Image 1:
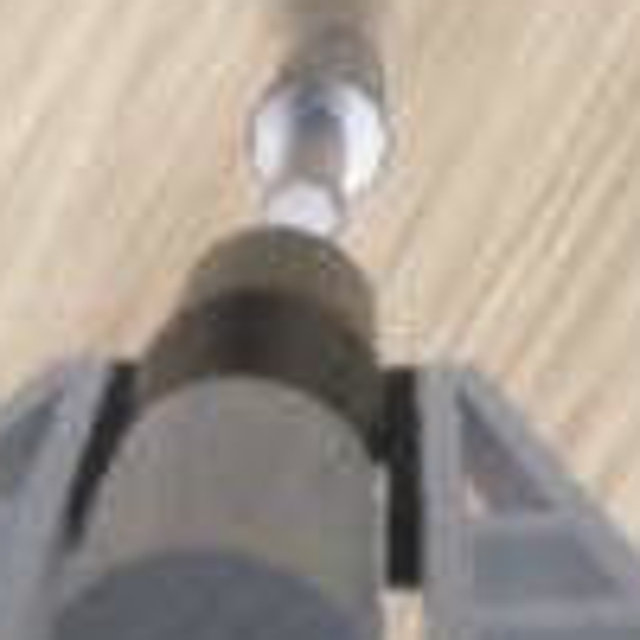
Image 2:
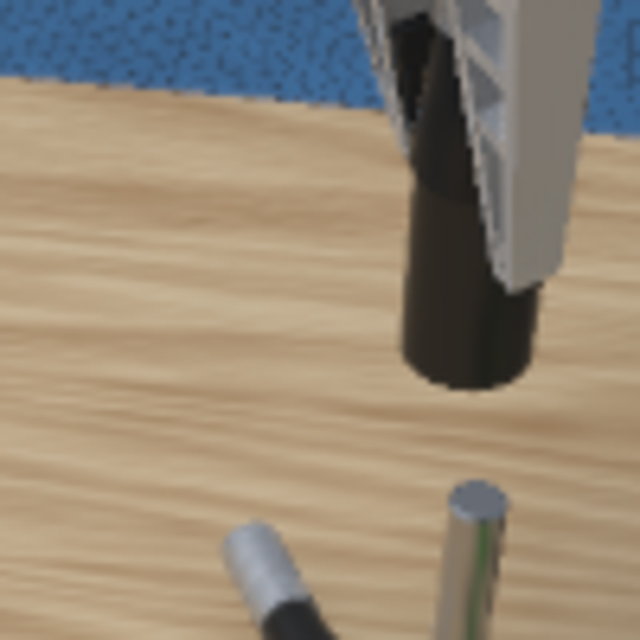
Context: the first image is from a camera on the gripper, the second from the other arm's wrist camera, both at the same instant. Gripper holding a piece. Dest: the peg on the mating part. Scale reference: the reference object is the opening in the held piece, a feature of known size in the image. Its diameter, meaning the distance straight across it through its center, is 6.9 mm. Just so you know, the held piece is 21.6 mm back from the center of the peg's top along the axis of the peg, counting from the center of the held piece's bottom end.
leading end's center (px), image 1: (277, 319)
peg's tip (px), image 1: (300, 217)
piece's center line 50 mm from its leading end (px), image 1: (225, 591)
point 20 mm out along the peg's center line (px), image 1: (288, 266)
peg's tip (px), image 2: (478, 498)
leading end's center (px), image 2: (466, 348)
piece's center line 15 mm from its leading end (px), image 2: (479, 228)
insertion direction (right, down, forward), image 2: [-0.04, 0.74, 0.67]
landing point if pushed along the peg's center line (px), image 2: (448, 502)
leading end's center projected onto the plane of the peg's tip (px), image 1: (292, 259)

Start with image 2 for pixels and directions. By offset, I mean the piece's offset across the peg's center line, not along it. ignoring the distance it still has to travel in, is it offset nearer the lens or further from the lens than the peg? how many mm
nearer the lens, 1.2 mm

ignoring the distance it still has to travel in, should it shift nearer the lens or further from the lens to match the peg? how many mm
further from the lens, 1.2 mm
